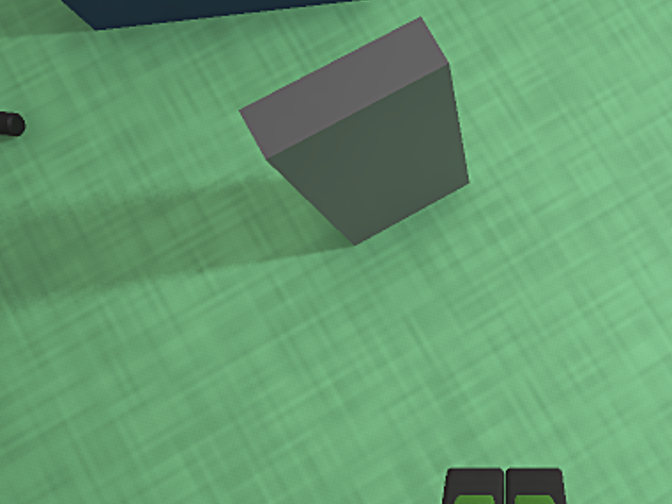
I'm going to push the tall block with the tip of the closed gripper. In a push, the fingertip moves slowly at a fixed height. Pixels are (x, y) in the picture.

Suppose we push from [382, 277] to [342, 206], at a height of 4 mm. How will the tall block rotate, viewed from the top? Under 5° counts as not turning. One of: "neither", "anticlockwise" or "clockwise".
clockwise
